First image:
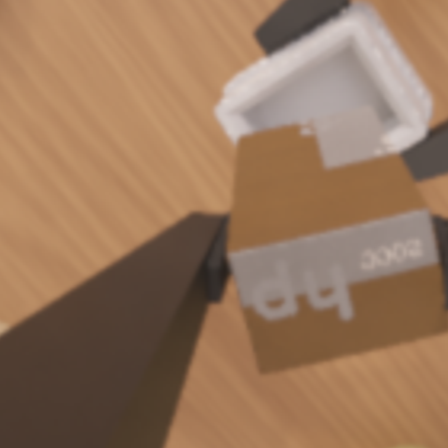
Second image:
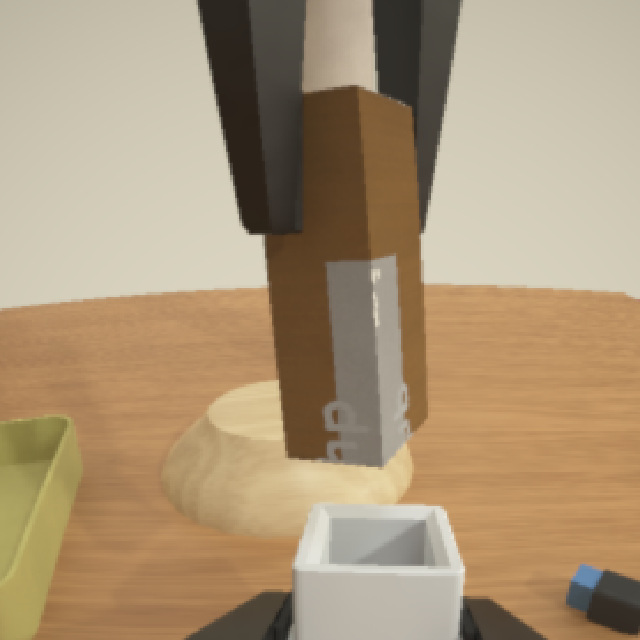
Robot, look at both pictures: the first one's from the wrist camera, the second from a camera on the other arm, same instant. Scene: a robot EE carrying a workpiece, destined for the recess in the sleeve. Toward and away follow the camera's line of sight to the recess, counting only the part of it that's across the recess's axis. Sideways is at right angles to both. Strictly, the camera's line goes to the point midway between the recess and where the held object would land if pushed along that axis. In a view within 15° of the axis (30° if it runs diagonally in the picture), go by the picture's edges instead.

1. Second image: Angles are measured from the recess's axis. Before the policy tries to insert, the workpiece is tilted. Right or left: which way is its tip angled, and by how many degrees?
Right, 4 degrees
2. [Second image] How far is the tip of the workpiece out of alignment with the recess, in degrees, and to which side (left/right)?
4 degrees, right
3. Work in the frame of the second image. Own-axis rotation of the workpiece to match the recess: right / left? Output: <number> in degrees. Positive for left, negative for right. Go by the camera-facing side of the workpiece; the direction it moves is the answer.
-21
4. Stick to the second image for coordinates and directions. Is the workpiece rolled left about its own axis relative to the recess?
Yes
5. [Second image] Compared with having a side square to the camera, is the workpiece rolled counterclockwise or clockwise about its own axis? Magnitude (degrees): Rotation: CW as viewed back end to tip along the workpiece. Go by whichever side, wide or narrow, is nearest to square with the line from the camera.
Clockwise, 23 deg
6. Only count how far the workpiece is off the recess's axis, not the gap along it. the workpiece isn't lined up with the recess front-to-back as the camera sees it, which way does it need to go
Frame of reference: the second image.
forward, toward the camera
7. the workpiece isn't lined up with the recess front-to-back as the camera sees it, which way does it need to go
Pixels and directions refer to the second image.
forward, toward the camera
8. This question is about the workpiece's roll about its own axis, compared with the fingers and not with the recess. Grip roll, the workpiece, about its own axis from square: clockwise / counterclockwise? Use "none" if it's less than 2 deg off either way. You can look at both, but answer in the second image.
Counterclockwise
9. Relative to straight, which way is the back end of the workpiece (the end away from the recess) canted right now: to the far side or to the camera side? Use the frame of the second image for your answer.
Camera side
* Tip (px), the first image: (314, 164)
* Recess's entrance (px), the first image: (319, 121)
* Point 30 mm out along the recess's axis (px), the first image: (301, 163)
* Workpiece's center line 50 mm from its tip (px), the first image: (335, 261)
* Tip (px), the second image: (362, 437)
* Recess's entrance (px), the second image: (378, 532)
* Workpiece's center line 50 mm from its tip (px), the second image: (342, 168)
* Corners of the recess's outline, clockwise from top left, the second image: (330, 508), (426, 511), (438, 562), (318, 559)
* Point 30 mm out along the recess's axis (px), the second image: (382, 380)
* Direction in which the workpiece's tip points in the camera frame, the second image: [0.08, 0.91, 0.41]
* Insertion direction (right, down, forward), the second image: [-0.01, 0.97, 0.26]
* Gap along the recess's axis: 18.8 mm
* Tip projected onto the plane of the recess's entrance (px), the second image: (360, 530)
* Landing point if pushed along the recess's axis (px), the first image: (324, 138)
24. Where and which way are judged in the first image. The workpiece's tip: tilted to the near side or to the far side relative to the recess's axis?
Far side
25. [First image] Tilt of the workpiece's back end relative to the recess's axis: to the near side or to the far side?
Near side
